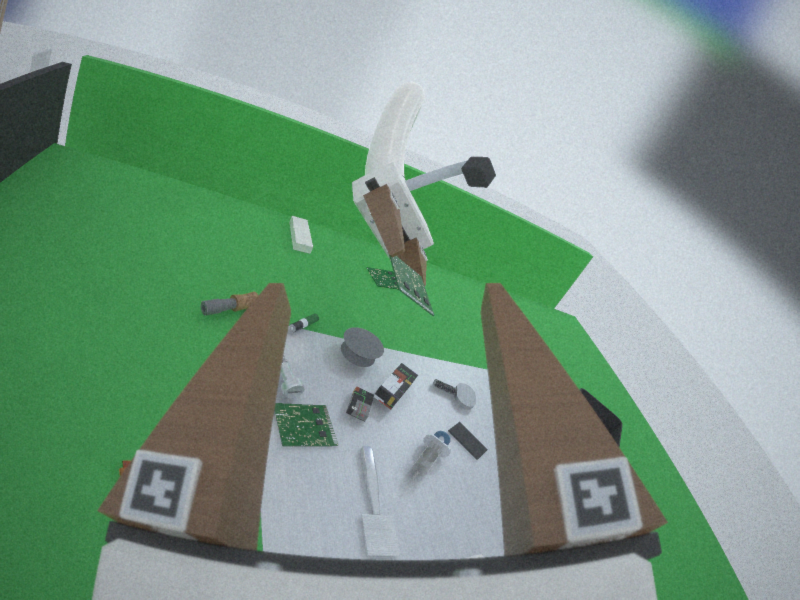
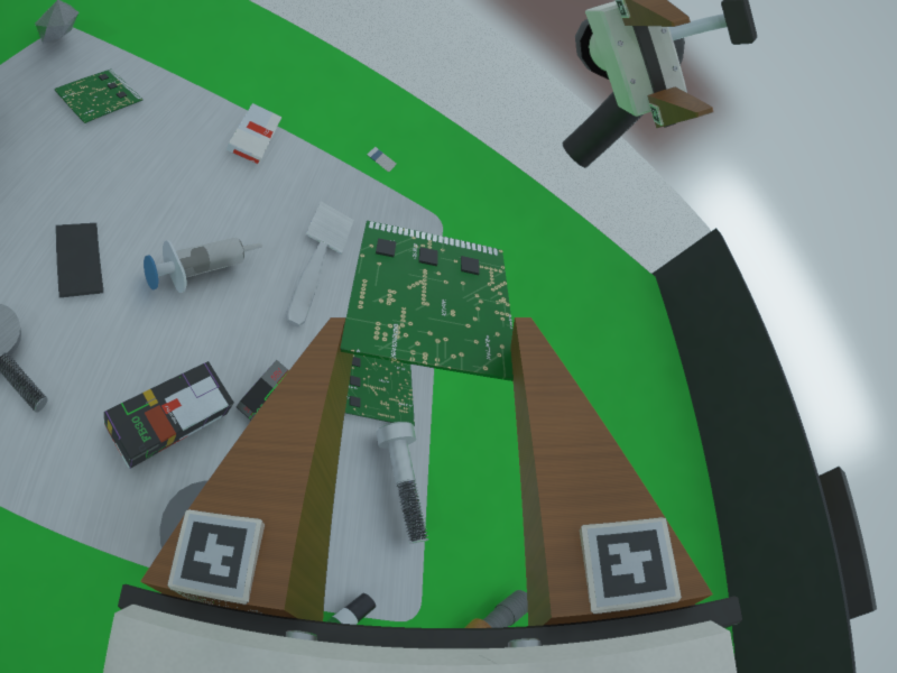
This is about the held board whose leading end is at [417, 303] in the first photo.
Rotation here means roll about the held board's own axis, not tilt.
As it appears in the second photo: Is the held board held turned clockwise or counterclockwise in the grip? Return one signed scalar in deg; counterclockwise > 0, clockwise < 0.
-16
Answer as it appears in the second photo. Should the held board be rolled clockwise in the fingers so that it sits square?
No
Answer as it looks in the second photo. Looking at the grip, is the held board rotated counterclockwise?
No
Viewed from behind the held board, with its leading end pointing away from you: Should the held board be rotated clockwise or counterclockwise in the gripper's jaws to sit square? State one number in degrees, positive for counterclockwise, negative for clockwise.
16
